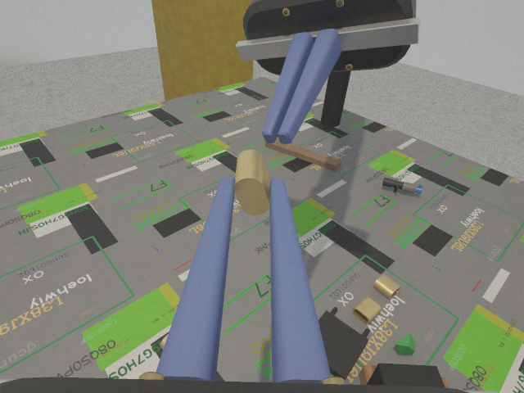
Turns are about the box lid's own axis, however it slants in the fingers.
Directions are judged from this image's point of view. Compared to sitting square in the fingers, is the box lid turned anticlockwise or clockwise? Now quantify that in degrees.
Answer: 19° anticlockwise
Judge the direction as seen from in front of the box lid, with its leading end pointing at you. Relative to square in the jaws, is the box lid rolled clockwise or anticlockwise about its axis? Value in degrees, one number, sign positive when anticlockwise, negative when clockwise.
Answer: -19
